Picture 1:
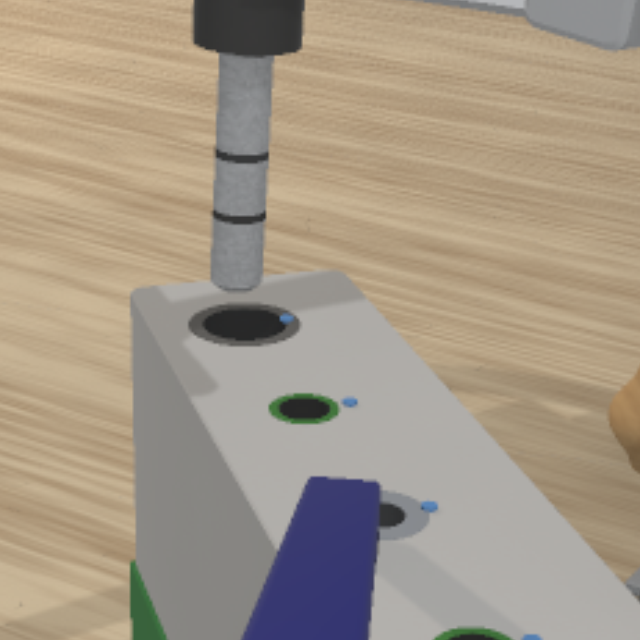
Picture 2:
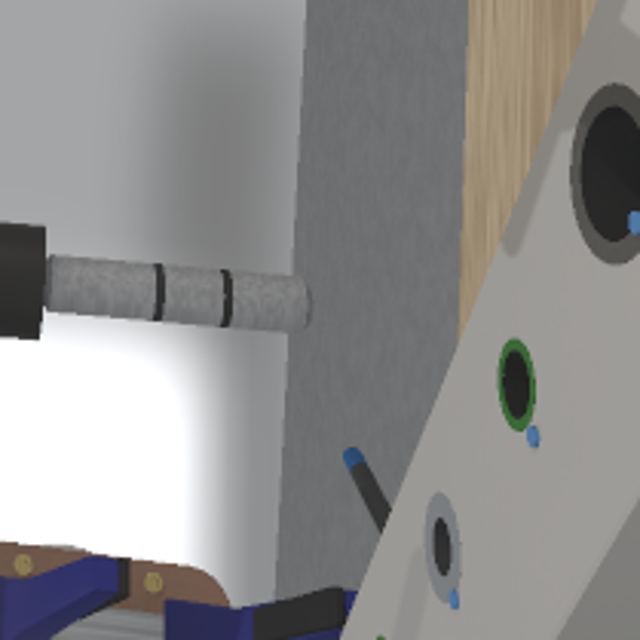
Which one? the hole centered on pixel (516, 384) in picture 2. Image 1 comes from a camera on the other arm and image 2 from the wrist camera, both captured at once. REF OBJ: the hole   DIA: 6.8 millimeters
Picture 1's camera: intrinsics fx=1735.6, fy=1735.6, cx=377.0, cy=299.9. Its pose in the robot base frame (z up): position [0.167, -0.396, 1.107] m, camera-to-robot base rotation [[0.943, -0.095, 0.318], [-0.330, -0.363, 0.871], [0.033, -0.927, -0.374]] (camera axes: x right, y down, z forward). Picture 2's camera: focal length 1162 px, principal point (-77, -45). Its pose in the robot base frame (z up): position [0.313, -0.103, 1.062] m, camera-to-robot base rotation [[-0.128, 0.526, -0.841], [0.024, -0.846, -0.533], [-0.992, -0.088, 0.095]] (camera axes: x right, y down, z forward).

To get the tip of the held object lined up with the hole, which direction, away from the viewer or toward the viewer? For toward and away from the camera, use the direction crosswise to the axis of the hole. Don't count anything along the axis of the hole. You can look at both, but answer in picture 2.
Toward
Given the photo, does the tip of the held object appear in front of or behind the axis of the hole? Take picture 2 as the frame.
Behind
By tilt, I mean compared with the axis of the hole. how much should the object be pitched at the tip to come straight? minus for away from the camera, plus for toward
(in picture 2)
+2°
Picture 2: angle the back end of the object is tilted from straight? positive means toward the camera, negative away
+2°
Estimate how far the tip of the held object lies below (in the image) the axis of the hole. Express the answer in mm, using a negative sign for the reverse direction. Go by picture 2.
-6
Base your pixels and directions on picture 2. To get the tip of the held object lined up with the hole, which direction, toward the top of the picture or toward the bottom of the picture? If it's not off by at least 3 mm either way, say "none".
Down
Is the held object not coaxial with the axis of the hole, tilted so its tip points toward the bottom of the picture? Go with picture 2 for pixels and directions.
No
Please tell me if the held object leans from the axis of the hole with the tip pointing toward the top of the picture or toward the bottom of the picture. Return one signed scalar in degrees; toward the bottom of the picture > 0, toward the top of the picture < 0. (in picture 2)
-2
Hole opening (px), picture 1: (304, 408)
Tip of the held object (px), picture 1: (235, 286)
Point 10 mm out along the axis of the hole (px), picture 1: (305, 337)
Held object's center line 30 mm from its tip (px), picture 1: (247, 43)
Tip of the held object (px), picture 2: (307, 305)
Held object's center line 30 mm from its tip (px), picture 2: (41, 282)
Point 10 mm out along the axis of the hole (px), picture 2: (416, 372)
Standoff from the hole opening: 19 mm
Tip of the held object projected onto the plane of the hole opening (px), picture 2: (482, 325)
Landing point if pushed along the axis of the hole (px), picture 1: (235, 426)
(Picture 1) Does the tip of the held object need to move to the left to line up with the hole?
No
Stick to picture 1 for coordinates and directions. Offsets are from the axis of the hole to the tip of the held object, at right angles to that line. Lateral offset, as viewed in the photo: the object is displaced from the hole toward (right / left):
Left
